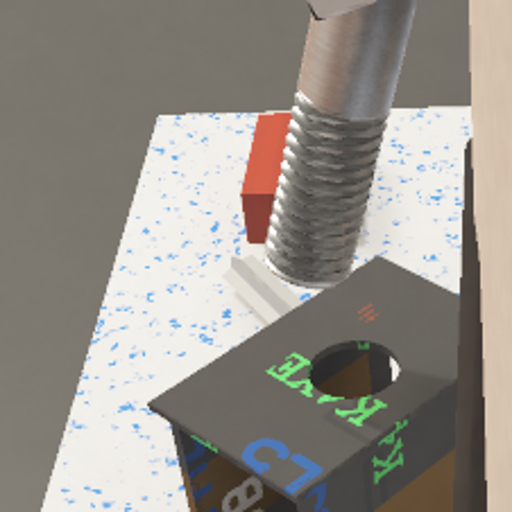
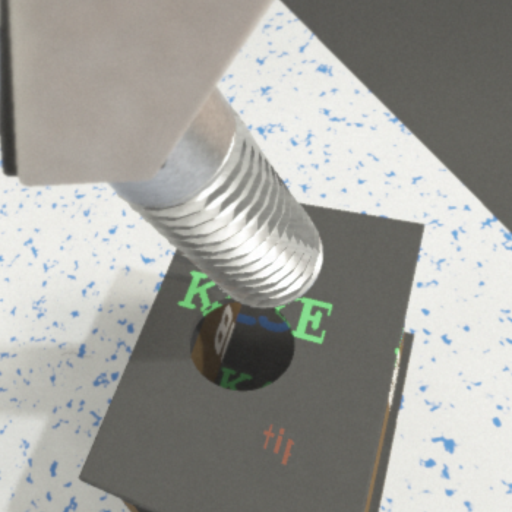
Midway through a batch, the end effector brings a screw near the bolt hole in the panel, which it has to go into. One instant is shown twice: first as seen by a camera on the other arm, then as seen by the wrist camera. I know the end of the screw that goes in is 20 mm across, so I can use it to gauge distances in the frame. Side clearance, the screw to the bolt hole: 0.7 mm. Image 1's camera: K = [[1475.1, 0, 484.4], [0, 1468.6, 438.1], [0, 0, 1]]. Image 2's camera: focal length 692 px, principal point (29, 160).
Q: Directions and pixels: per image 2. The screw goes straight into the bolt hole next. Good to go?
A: No. Tilt the screw's rear end 14.7° right and 8.0° farther from the camera, pivoting on its lower end. Shift the screw 8.3 mm left. Then push it straight in.
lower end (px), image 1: (306, 265)
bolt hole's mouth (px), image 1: (353, 369)
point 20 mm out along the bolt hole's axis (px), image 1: (346, 299)
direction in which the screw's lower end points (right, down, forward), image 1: [-0.26, 0.76, 0.59]
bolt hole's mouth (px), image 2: (240, 341)
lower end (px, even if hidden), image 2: (267, 257)
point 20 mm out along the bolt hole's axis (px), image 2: (226, 291)
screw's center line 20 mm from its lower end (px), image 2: (225, 209)
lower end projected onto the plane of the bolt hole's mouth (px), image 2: (280, 334)
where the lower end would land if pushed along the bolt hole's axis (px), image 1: (319, 365)
